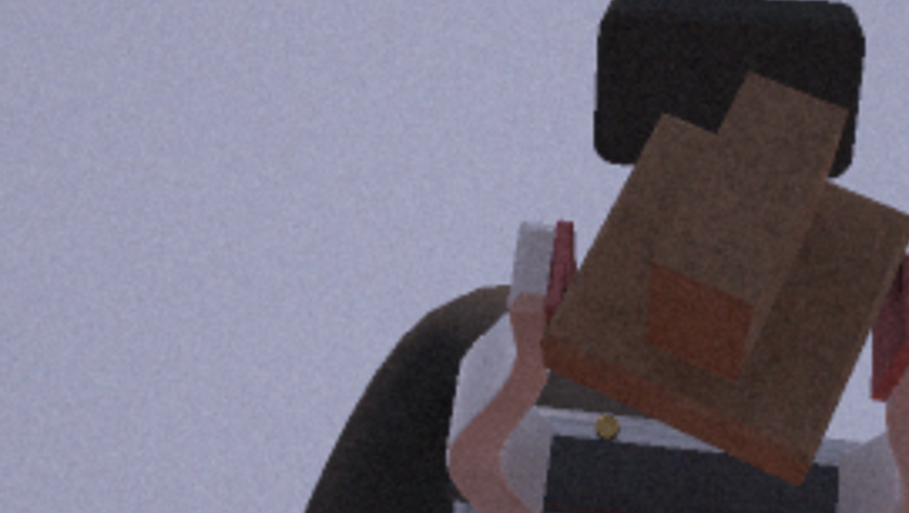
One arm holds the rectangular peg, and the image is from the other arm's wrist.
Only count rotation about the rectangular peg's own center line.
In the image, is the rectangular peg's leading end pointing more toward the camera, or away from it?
toward
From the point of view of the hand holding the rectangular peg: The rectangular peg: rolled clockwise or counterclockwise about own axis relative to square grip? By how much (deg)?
counterclockwise, 20°
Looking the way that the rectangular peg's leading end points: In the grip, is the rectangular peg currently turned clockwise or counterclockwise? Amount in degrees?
counterclockwise, 20°
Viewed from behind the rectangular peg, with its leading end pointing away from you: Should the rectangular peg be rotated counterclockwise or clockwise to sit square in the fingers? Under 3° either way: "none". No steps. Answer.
clockwise
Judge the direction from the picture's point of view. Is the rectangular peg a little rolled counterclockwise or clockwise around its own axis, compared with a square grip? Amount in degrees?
clockwise, 20°
